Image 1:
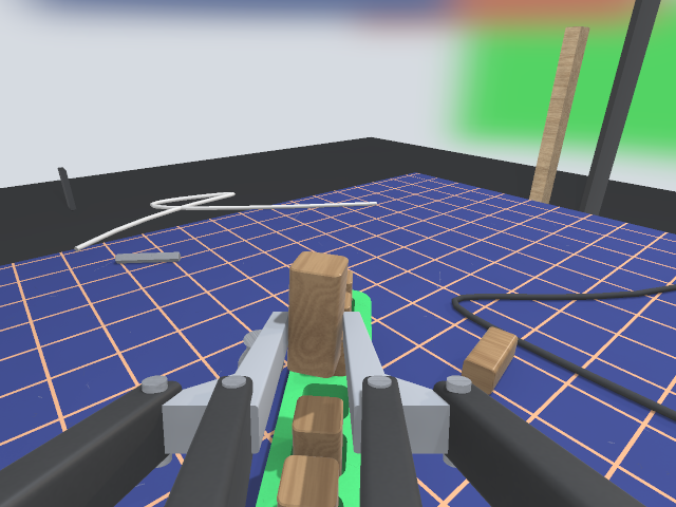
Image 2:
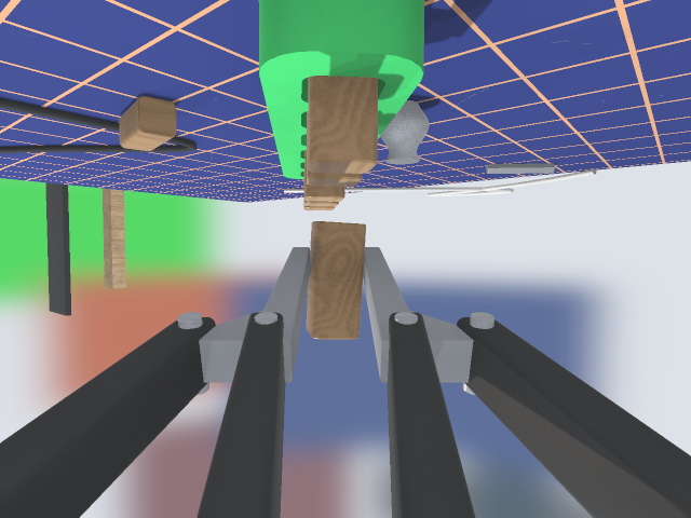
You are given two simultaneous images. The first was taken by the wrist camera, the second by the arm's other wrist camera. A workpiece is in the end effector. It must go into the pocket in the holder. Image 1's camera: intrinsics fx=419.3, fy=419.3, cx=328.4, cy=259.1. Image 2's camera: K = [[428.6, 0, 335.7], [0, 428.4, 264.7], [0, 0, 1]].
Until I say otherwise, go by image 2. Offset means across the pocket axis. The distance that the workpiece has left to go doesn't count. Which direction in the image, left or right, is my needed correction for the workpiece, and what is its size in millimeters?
Left, 3.5 mm
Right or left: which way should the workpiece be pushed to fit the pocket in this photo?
It should be pushed to the left.
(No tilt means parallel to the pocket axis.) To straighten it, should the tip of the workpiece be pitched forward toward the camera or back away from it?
The tip should be pitched back away from the camera.
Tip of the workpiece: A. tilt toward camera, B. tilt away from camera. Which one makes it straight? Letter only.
B
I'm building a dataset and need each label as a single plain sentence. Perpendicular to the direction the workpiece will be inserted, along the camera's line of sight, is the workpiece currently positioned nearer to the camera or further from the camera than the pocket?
It is positioned nearer to the camera.
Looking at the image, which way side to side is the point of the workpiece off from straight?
Right
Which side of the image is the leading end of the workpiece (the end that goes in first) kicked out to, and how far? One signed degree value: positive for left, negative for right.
-3°
